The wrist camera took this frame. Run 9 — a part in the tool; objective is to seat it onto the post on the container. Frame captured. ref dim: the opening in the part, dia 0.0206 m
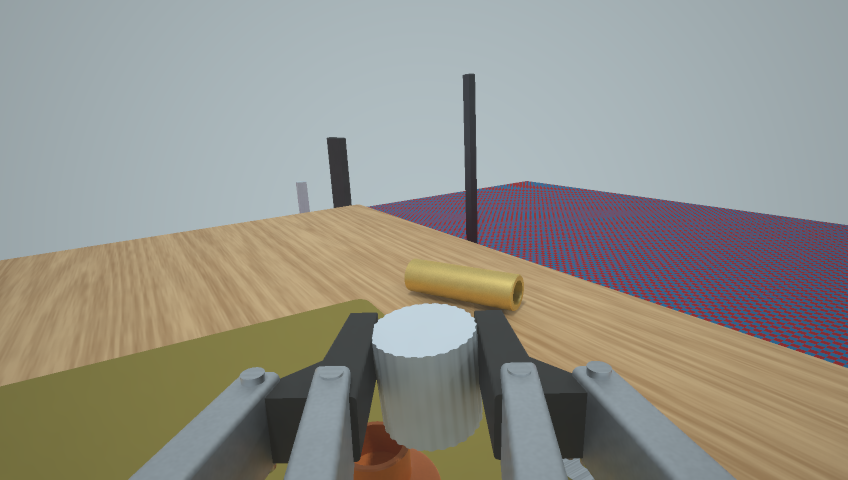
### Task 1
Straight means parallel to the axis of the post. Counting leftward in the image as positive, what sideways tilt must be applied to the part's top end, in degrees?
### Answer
-3°
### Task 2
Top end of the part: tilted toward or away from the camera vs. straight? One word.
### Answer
toward
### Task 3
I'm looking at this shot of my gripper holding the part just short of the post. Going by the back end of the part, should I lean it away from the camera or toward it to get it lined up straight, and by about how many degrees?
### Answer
Away from the camera, 3°
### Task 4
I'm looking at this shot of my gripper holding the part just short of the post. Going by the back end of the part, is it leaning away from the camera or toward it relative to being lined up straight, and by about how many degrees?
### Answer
Toward the camera, 3°
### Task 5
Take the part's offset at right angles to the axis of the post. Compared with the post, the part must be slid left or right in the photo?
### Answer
Left
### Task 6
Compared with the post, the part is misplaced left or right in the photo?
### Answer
Right
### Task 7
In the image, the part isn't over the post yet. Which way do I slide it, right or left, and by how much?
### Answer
Left, 16.0 mm
